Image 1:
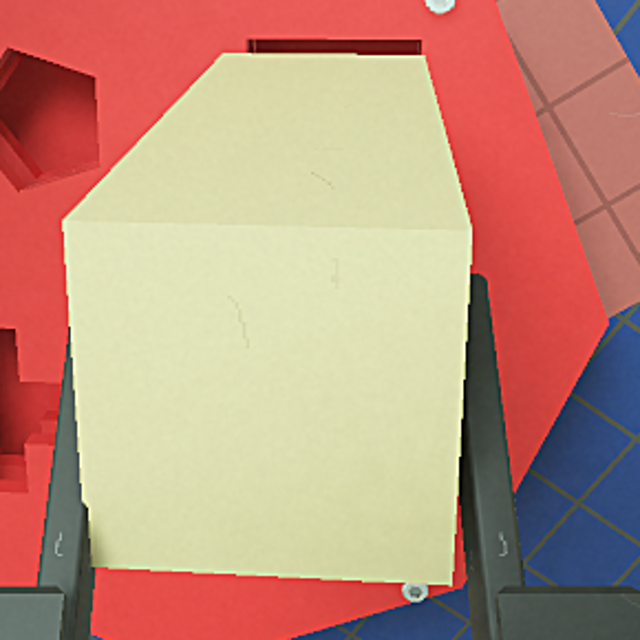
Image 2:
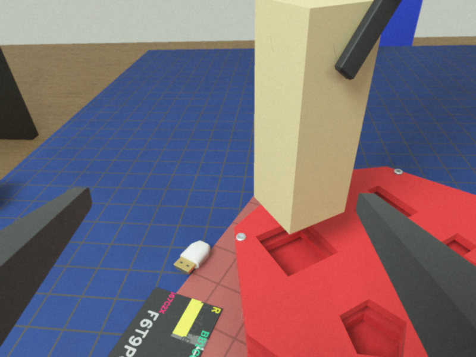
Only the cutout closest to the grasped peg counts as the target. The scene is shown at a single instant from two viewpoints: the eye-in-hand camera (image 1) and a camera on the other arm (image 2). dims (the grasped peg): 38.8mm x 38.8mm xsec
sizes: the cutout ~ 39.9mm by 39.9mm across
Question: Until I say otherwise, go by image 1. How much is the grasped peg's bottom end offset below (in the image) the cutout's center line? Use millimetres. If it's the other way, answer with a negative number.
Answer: -1.5

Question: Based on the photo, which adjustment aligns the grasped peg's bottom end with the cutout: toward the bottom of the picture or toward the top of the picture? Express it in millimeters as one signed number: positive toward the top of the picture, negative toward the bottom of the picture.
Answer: -1.5

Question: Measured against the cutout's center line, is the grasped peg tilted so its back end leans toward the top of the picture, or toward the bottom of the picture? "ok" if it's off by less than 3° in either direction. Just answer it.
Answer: ok

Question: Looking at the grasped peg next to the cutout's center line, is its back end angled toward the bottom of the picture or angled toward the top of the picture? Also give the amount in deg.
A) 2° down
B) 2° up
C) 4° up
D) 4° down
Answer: A

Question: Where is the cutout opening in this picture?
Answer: [332, 126]

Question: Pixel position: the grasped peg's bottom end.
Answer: [322, 152]

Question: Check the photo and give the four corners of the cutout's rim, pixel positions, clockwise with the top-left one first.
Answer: [246, 38], [422, 40], [416, 211], [247, 207]

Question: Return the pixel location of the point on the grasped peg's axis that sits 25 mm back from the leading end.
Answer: [314, 185]

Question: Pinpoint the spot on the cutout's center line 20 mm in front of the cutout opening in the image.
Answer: [328, 143]

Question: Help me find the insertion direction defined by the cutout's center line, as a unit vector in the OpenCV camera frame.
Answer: [0.09, -0.29, 0.95]

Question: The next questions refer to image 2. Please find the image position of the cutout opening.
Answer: [295, 244]

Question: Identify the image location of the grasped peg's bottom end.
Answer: [297, 203]

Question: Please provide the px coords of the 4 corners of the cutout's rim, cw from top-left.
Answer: [255, 236], [302, 216], [338, 252], [288, 276]

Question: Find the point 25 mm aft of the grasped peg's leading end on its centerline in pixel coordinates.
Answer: [301, 169]

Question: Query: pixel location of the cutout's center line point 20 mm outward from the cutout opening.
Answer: [297, 222]

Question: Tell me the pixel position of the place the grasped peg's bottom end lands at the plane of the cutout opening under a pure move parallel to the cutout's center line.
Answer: [294, 245]

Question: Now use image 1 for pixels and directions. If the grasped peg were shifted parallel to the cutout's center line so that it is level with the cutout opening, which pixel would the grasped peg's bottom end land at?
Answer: [329, 119]

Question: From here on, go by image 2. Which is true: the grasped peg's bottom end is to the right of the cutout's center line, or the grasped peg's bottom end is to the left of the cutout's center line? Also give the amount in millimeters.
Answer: Left, 0.8 mm

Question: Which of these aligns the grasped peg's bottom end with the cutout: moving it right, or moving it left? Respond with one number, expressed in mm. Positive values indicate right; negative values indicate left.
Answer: +0.8

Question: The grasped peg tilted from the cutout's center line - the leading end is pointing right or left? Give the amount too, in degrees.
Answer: Left, 1°
